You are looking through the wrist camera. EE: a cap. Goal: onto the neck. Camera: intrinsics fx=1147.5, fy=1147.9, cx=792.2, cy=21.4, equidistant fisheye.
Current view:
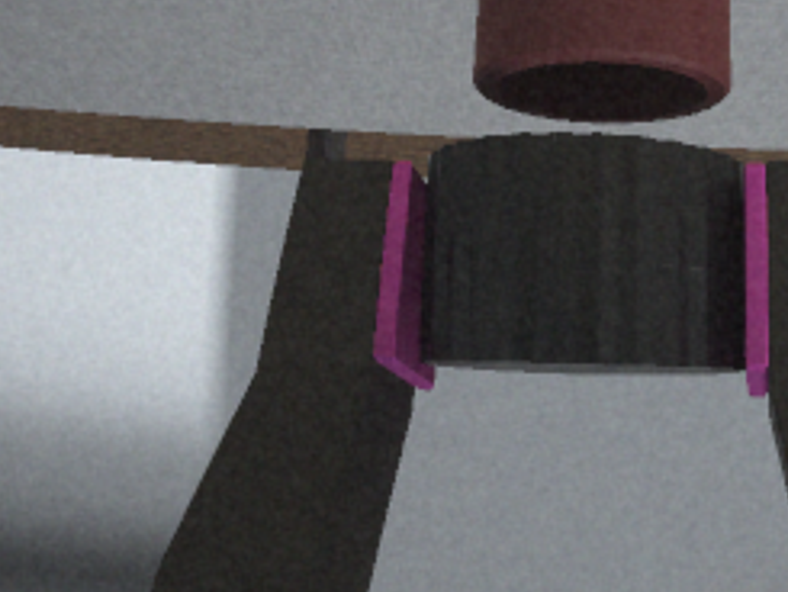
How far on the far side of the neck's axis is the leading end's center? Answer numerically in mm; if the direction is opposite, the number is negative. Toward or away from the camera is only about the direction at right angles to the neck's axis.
+3

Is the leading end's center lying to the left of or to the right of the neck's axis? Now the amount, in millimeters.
1 mm left

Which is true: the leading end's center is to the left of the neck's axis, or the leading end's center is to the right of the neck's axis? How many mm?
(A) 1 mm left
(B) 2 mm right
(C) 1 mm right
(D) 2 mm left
A

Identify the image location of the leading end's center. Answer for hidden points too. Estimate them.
(587, 169)

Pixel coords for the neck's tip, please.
(601, 93)

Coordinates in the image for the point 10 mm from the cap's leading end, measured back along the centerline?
(584, 281)

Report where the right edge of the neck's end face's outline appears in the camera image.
(724, 96)

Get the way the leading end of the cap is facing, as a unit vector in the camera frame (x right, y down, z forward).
[-0.02, -0.94, 0.33]

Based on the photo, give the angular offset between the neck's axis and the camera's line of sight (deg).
74

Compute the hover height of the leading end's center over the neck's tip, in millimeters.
6

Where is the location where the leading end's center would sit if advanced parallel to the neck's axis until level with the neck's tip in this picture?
(588, 102)
